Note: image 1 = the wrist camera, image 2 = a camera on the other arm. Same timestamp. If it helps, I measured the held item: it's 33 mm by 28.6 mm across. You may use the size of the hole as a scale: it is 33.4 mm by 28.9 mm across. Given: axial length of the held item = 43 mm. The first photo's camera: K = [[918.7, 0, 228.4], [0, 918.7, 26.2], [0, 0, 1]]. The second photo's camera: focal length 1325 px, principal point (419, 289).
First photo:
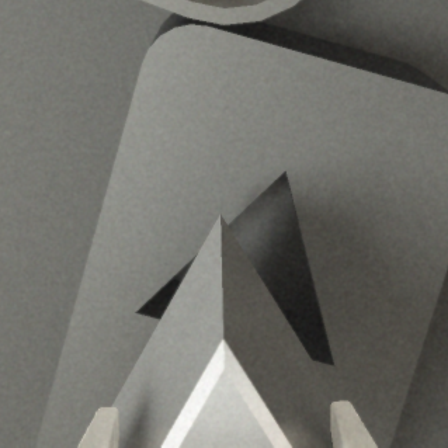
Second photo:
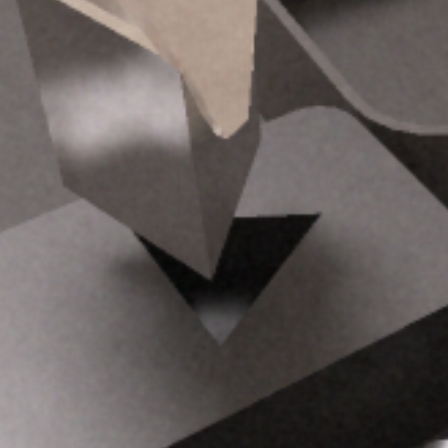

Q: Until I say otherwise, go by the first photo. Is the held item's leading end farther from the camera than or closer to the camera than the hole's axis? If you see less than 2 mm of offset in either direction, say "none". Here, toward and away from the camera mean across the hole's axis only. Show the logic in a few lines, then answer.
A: The first photo: leading end at (223, 337), hole at (251, 284)
The second photo: leading end at (180, 204), hole at (222, 258)
Let g be the gap along the axis, d the offset away from the first photo's camera, and s the offset to the right in the first photo
s ≈ -4.9 mm
In the first photo it looks 7.1 mm out along the axis: 0.38 g + 0.93 d + 0.04 s = 7.1
In the second photo it looks 9.4 mm out along the axis: 0.7 g - 0.48 d - 0.53 s = 9.4
Solving: g = 11.8 mm, d = 3.0 mm
=> farther
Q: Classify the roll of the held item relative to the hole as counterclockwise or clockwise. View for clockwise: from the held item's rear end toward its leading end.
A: counterclockwise
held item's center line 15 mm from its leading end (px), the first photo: (224, 388)
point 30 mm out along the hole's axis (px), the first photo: (261, 375)
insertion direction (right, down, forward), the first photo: [-0.02, -0.11, 0.99]
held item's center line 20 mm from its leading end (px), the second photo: (163, 107)
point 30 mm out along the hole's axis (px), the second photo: (203, 119)
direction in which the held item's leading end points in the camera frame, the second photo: [-0.01, 0.68, 0.74]
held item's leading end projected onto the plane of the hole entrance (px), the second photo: (188, 256)
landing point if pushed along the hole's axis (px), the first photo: (222, 304)
